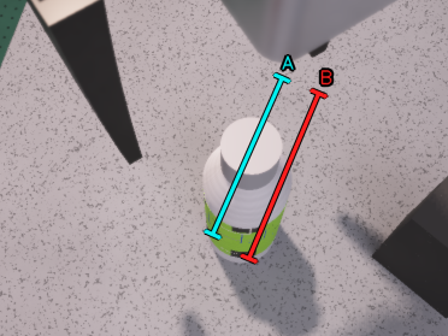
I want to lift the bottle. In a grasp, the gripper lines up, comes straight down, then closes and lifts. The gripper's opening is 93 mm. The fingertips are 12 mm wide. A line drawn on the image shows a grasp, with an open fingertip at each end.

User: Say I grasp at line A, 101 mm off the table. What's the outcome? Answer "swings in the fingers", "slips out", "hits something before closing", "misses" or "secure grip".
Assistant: secure grip
